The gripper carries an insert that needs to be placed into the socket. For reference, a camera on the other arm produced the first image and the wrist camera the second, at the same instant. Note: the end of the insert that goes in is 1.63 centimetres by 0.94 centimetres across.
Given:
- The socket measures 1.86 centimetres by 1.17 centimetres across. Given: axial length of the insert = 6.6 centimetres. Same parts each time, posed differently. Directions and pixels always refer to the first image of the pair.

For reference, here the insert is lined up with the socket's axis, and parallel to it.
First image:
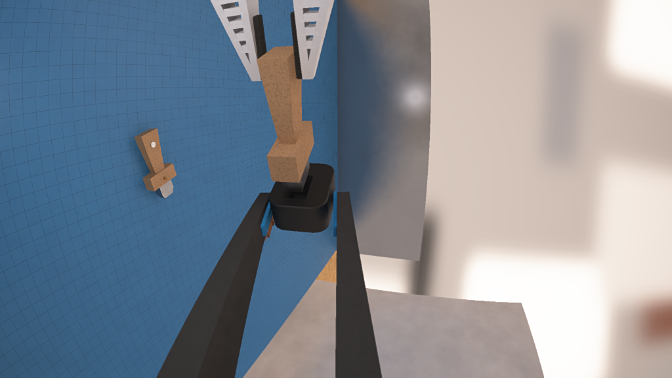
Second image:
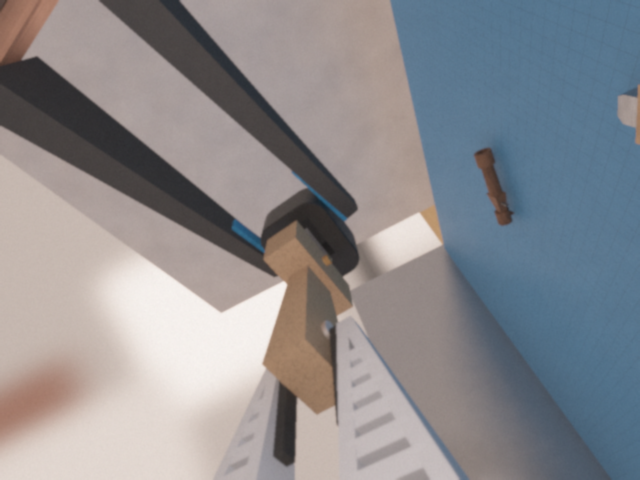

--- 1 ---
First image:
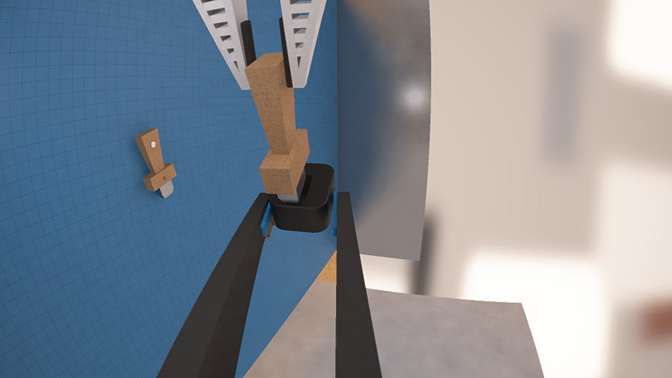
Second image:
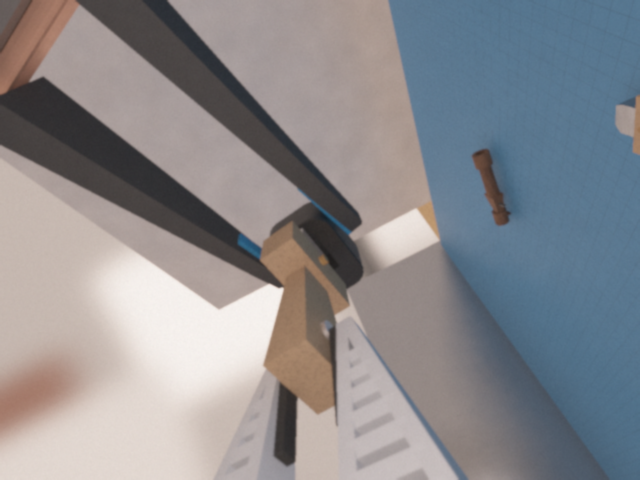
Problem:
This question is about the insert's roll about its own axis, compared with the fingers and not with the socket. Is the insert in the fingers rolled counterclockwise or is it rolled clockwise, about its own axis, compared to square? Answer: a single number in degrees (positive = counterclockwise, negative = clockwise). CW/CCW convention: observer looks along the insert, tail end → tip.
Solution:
0

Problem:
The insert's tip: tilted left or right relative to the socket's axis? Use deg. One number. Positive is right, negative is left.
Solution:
1

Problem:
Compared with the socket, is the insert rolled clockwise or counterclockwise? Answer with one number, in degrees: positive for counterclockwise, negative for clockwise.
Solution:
0

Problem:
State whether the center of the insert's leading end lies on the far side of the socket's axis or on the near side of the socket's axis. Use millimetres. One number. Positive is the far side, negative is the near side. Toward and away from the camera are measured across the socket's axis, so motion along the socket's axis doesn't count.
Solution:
-6.5
